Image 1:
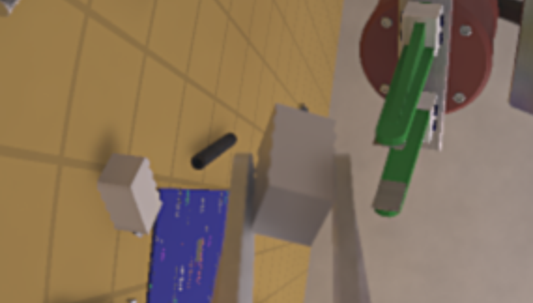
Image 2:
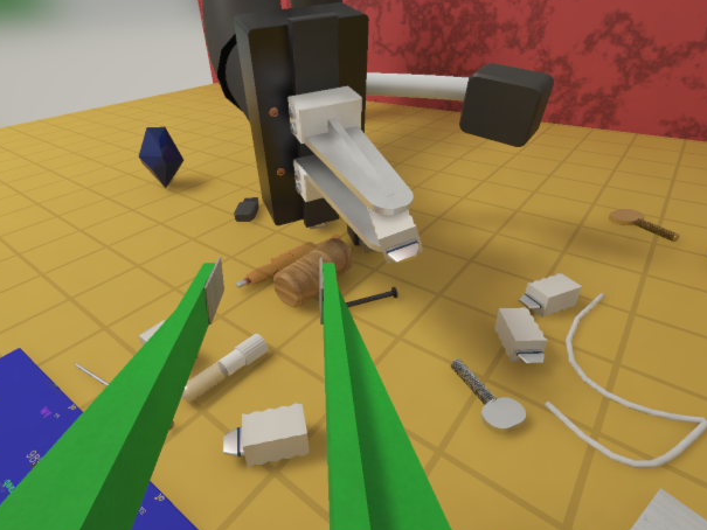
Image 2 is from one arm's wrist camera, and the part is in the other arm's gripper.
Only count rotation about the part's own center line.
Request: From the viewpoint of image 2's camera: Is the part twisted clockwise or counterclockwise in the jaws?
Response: counterclockwise

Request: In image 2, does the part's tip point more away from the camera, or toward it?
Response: toward
